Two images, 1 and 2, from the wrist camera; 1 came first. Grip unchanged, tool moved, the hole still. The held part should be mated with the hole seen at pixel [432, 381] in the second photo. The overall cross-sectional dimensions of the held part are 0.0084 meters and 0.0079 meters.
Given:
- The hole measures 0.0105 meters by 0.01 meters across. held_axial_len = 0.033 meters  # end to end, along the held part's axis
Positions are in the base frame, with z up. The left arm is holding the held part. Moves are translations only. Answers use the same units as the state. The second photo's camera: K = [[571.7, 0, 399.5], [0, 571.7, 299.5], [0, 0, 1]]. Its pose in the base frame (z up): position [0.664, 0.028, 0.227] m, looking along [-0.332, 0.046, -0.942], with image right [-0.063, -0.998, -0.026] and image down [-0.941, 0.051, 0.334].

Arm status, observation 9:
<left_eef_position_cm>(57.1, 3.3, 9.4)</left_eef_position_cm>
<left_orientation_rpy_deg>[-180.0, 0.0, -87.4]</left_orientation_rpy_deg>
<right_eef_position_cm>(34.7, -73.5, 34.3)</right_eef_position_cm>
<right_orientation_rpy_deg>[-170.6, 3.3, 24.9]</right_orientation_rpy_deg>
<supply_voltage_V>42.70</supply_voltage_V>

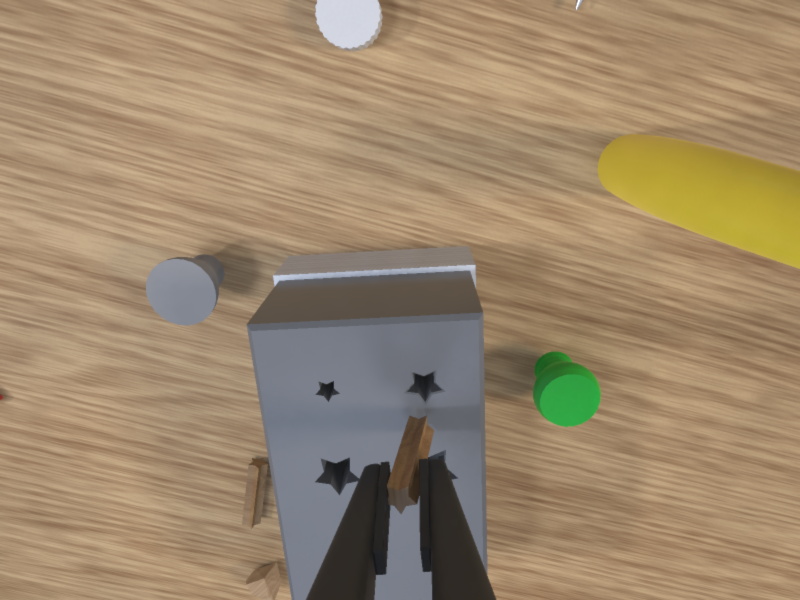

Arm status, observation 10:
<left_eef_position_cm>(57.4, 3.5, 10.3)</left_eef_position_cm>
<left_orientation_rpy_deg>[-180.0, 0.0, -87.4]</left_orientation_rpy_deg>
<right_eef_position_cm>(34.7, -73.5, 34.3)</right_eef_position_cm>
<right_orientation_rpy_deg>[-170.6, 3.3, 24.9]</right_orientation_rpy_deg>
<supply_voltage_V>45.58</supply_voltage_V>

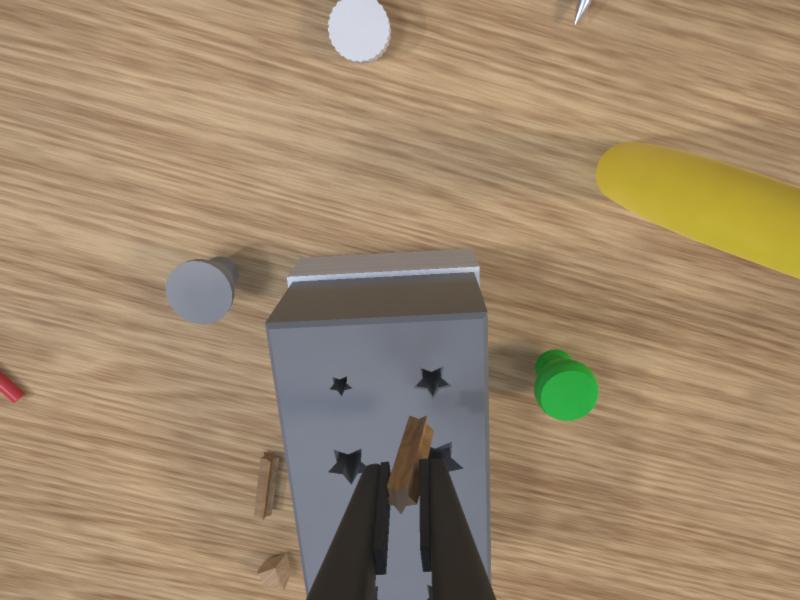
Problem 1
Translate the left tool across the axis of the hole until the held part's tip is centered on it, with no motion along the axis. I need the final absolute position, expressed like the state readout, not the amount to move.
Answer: (58.1, 3.1, 10.3)

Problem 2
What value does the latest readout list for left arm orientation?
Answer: [-180.0, 0.0, -87.4]

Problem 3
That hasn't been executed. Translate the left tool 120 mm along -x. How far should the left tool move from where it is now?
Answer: (-12.0, 0.0, 0.0)

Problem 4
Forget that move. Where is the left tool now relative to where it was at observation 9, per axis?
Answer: (0.3, 0.2, 0.9)
